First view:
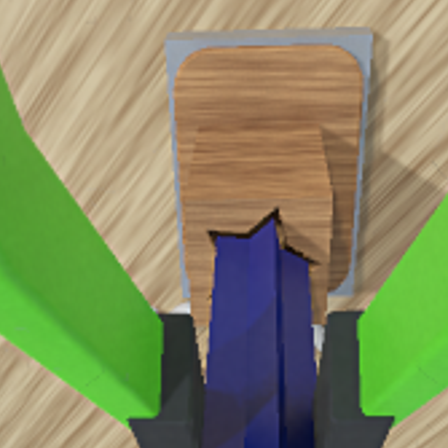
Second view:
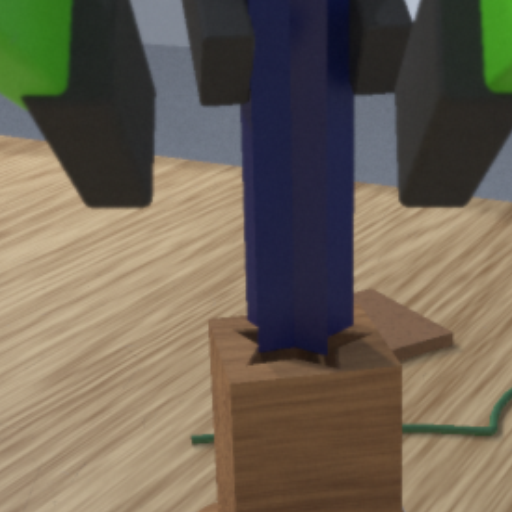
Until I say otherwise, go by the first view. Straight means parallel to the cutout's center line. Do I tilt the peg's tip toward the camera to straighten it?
No.
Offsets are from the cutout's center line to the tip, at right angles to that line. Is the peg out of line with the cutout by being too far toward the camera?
Yes
